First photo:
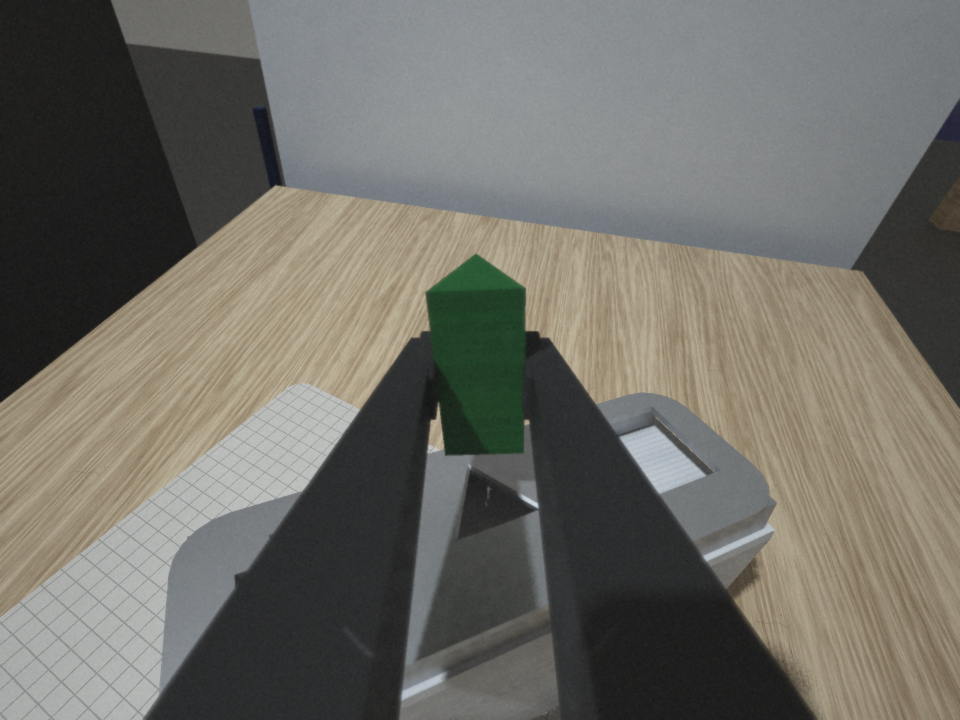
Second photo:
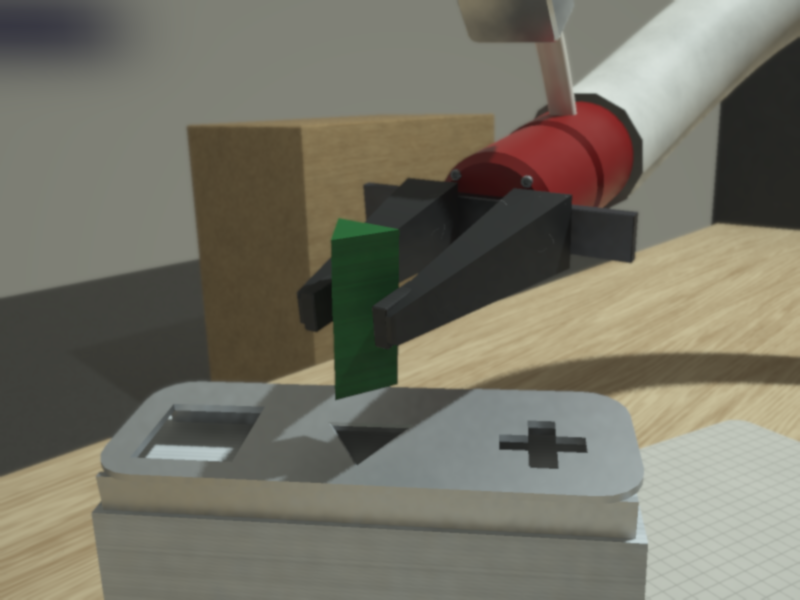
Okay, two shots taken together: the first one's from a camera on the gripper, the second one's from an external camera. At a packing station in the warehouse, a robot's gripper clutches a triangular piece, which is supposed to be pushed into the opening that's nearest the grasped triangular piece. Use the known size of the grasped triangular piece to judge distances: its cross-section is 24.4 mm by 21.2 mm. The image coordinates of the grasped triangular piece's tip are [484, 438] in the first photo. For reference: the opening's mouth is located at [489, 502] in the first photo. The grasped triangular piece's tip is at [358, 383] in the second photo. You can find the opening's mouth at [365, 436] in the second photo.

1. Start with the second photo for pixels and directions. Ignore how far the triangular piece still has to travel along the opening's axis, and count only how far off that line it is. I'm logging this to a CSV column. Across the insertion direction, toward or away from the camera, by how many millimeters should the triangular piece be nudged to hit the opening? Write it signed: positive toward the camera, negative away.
-5.2
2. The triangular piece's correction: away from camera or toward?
Away from the camera.
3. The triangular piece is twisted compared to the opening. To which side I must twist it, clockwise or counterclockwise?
Counterclockwise
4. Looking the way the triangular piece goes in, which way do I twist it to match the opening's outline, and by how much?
Counterclockwise, 23°
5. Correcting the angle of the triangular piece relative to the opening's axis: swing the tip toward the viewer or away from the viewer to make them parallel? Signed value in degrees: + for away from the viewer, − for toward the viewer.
-1
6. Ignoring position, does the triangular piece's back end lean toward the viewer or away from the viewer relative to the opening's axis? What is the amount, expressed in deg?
Toward, 1°
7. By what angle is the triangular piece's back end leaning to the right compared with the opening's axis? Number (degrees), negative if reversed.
3
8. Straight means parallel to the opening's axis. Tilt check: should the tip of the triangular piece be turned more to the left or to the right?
right
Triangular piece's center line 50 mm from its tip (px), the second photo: [356, 250]
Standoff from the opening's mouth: 25.4 mm
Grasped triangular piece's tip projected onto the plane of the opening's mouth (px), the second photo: [363, 444]
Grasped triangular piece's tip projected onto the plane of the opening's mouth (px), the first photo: [483, 491]
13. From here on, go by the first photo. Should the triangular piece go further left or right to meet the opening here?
right
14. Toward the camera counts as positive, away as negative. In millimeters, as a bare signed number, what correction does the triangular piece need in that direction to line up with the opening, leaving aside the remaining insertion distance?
4.9
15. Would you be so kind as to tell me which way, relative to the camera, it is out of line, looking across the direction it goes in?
Away from the camera
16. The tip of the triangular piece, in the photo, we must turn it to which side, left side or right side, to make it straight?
left
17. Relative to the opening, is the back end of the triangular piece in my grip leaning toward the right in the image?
No
